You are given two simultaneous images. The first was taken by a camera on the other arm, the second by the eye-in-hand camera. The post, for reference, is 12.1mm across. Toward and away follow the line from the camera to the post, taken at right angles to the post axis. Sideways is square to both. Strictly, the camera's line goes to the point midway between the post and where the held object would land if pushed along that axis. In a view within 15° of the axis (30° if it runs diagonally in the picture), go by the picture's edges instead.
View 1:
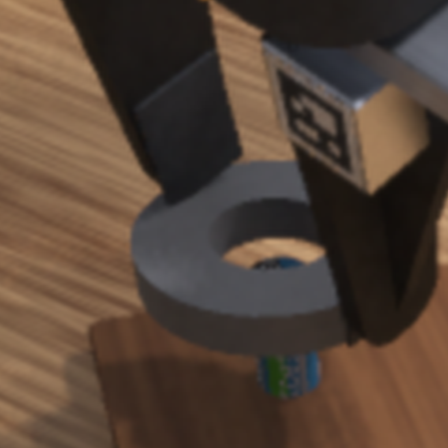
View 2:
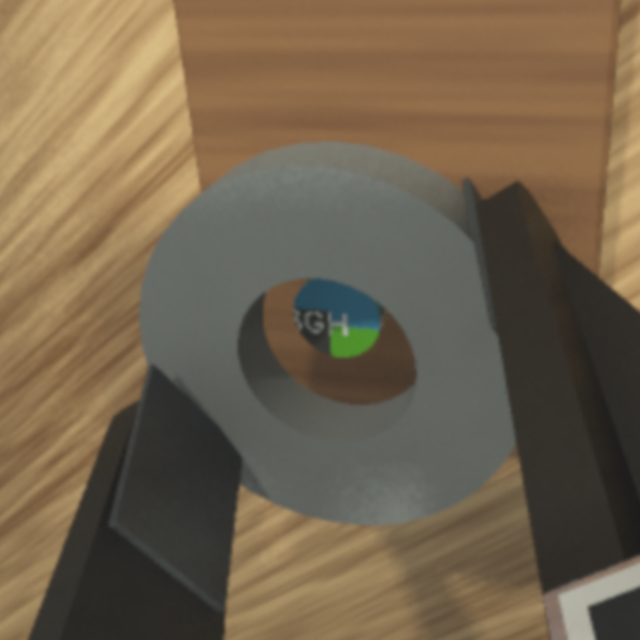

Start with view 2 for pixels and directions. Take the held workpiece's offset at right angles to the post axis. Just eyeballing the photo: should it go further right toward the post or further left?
It should go further left.

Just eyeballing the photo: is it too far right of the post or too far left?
It's too far right.

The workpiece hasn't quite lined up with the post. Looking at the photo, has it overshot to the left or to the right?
It has overshot to the right.
